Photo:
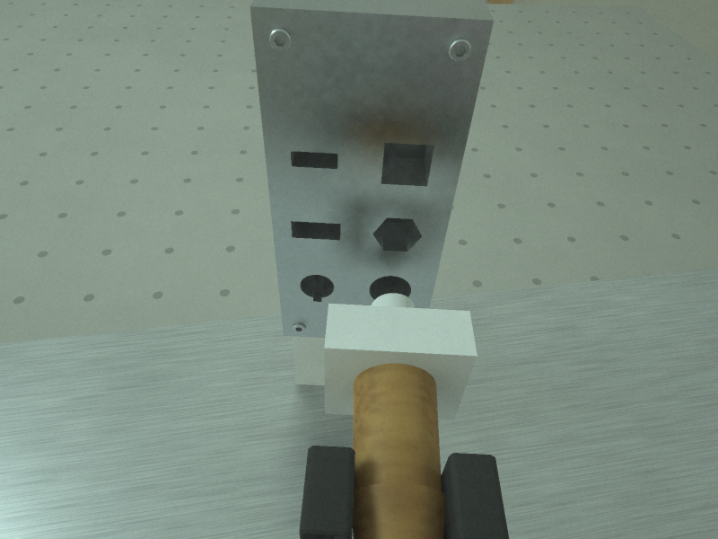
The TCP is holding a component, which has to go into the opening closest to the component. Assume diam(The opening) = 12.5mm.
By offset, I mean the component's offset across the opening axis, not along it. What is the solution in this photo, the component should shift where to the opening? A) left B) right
A
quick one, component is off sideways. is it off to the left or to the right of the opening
to the right
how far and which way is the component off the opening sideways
1 mm right
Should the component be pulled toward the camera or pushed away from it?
pushed
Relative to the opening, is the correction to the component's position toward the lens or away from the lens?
Away from the lens
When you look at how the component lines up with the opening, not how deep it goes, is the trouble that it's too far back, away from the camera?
No
